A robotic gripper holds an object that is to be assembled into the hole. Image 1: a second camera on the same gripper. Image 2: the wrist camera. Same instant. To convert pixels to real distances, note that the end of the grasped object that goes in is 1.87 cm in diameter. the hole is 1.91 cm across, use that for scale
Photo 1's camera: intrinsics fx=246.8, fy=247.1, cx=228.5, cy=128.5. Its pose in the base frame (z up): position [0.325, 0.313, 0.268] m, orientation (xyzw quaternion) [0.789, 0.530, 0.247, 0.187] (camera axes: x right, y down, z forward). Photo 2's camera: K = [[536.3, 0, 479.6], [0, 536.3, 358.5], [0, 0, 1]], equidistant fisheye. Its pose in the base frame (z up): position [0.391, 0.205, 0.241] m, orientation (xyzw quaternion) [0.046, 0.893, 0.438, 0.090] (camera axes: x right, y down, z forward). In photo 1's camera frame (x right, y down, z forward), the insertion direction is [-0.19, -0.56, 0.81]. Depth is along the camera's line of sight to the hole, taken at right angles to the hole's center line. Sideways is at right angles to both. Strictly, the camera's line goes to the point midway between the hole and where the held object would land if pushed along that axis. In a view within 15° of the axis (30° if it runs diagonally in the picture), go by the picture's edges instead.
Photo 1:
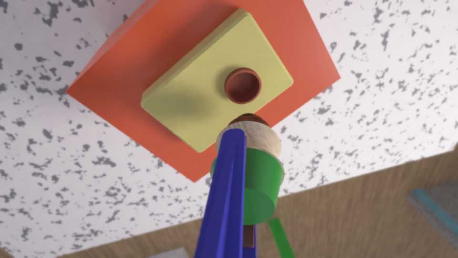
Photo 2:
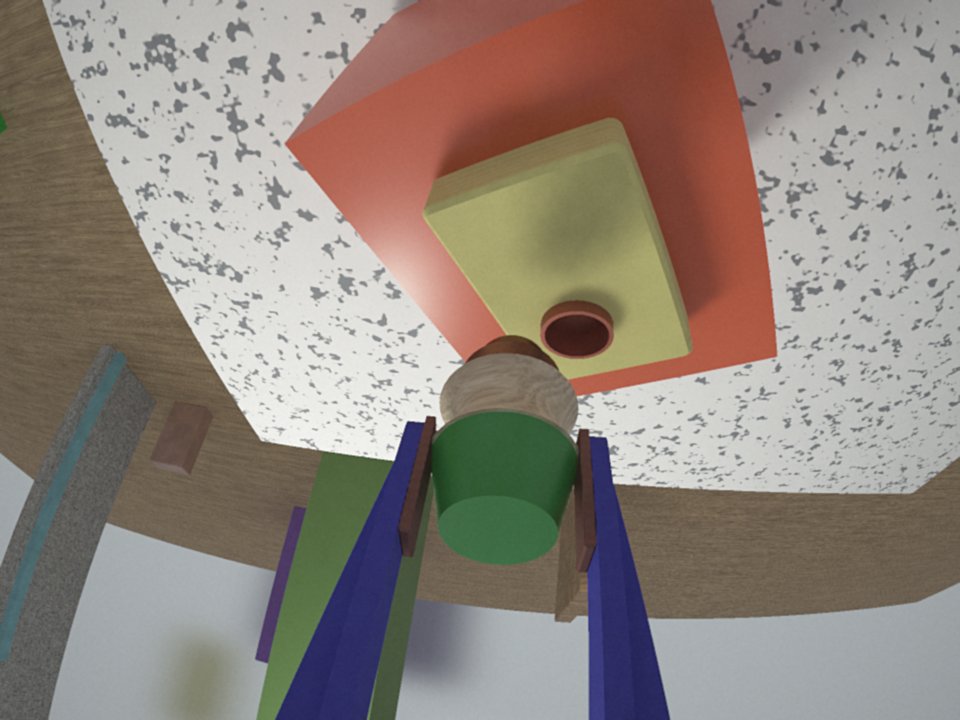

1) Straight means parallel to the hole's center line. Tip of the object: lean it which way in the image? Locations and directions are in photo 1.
Left
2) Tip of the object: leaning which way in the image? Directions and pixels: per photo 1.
Right
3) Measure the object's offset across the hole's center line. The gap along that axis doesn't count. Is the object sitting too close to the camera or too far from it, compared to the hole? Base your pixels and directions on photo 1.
Too far
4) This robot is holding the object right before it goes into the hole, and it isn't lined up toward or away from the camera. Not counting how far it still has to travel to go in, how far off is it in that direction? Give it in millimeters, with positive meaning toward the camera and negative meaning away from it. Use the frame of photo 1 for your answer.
-17 mm
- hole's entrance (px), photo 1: [243, 87]
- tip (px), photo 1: [249, 126]
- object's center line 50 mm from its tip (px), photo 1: [245, 195]
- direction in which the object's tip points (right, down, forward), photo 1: [0.10, -0.59, 0.80]
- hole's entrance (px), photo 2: [576, 336]
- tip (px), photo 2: [512, 362]
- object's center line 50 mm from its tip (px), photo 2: [499, 508]
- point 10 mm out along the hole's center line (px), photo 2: [576, 363]
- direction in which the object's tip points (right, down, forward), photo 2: [0.10, -0.59, 0.80]
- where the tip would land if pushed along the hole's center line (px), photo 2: [516, 325]
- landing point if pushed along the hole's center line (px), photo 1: [243, 114]
